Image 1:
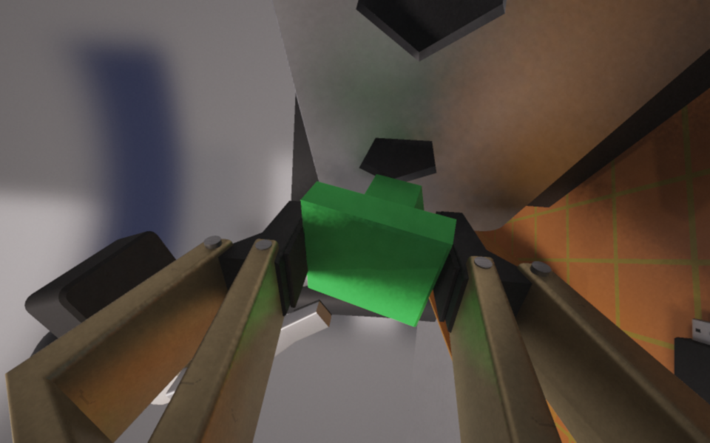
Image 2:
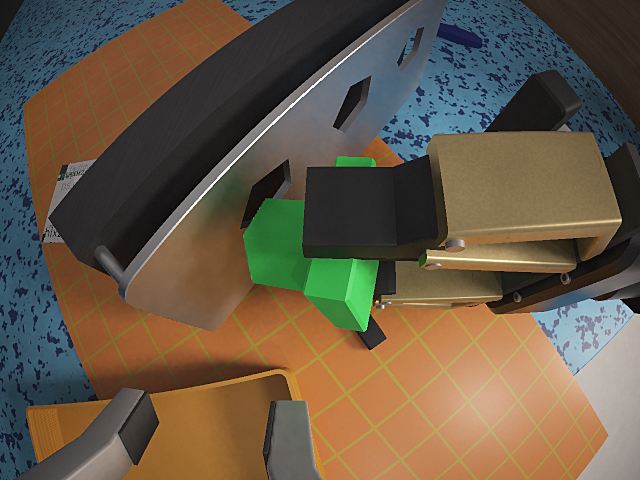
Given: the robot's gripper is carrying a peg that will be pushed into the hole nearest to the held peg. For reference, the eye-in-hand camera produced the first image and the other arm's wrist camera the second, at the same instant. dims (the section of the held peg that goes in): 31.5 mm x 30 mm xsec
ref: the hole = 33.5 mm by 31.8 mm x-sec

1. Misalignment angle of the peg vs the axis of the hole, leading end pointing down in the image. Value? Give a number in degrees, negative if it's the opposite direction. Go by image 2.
26.7
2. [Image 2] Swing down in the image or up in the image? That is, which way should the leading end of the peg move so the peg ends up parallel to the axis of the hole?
up
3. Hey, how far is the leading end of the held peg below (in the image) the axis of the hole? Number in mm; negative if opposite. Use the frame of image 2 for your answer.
16
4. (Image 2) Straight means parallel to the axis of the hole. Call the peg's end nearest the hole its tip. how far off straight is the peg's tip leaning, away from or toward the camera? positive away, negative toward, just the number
+9.8°
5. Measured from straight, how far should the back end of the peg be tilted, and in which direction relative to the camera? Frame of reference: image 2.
9.8°, away from the camera
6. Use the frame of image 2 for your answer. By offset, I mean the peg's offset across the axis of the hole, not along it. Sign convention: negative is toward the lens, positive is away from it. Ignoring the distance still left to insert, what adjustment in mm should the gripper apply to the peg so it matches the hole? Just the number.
4
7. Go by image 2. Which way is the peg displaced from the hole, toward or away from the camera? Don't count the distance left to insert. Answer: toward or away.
toward
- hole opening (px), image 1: [398, 162]
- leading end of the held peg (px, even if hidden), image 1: [394, 203]
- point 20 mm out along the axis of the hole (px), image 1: [397, 205]
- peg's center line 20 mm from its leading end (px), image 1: [381, 231]
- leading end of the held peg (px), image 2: [262, 241]
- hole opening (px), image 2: [268, 196]
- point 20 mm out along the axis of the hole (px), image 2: [307, 223]
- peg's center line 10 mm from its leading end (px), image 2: [286, 244]
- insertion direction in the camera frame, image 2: [-0.81, -0.56, 0.19]
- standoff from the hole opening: 10 mm
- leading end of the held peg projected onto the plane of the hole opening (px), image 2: [242, 226]
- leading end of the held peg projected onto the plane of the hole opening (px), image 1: [394, 183]
